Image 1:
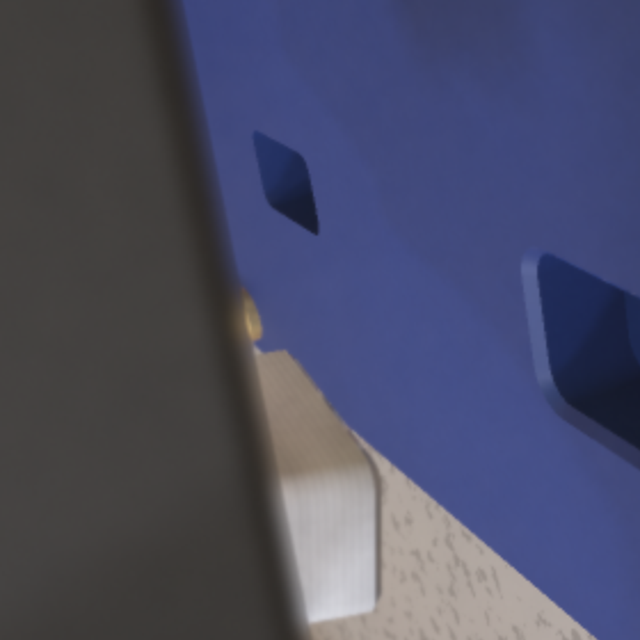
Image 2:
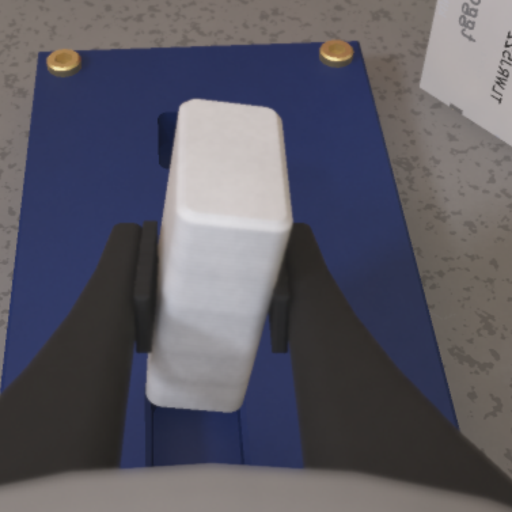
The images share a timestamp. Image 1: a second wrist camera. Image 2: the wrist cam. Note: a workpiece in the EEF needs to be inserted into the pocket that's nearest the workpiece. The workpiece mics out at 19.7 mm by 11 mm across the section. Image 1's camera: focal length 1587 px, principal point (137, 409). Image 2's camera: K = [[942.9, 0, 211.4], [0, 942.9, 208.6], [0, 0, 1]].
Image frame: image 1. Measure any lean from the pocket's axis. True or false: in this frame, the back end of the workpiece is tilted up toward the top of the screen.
True

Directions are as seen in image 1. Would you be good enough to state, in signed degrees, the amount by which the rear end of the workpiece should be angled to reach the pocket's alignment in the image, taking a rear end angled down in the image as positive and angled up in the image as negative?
+11°
